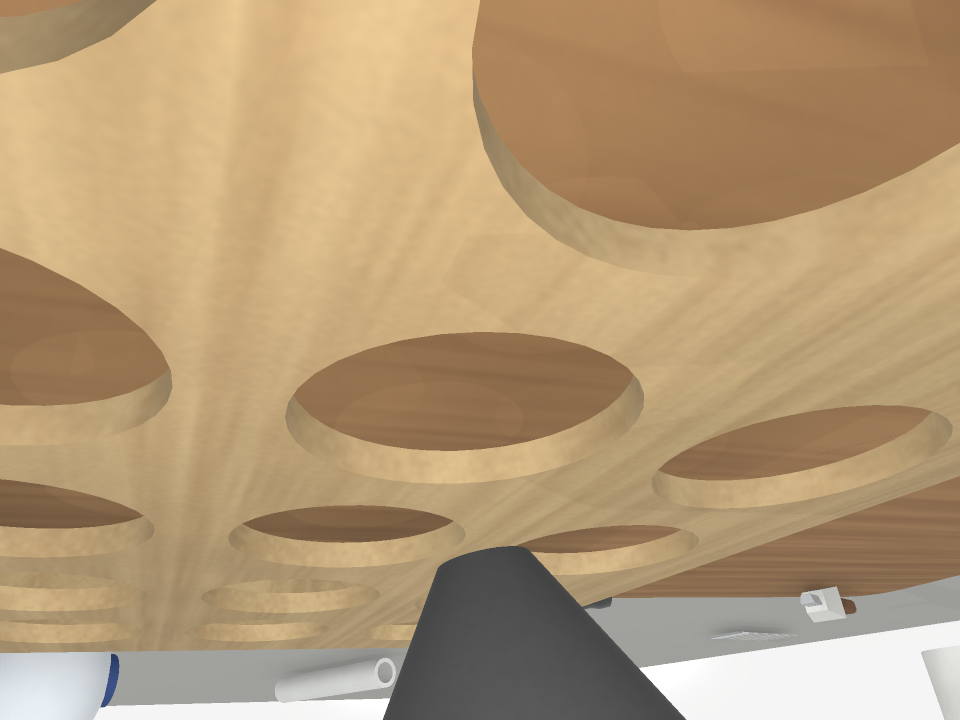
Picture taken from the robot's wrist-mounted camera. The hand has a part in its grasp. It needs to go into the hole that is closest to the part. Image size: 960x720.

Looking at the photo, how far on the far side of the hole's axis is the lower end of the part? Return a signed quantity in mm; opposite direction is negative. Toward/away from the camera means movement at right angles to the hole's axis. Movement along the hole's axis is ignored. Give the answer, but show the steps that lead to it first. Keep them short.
Tip at (483, 561), hole at (467, 424)
Gap along the axis ≈ 9.9 mm
Pushed straight in, it lands at (477, 459)
Its miss has a component of 35.3 px away from the camera
Scale that way ≈ 4.13 px/mm
Offset = 35.3 / 4.13 = 8.5 mm
So: 8.5
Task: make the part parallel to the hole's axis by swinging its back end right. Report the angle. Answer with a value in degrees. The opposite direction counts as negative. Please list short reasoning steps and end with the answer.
Tip at (483, 561)
10 mm back along its center line: (507, 680)
If it were straight, that would be at (491, 683)
The difference has a component of 16.0 px right
At about 11.94 px/mm, that's 16.0 / 11.94 = 1.3 mm
Its back end leans asin(1.3 / 10) = 7° that way, so its tip points left
So: -7
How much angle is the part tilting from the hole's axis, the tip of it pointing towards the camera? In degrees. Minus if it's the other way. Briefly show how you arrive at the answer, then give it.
Tip at (483, 561)
10 mm back along its center line: (507, 680)
If it were straight, that would be at (491, 683)
The difference has a component of 0.1 px towards the camera
At about 0.89 px/mm, that's 0.1 / 0.89 = 0.1 mm
Its back end leans asin(0.1 / 10) = 1° that way, so its tip points away from the camera
So: -1
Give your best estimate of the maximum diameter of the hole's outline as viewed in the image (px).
358 px
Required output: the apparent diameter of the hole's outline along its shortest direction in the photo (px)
150 px
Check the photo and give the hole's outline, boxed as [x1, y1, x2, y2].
[285, 332, 644, 483]
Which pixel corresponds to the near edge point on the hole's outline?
(460, 332)
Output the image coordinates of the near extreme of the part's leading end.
(482, 549)
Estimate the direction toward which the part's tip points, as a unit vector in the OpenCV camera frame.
[-0.20, -0.85, 0.50]
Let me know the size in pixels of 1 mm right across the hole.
11.5
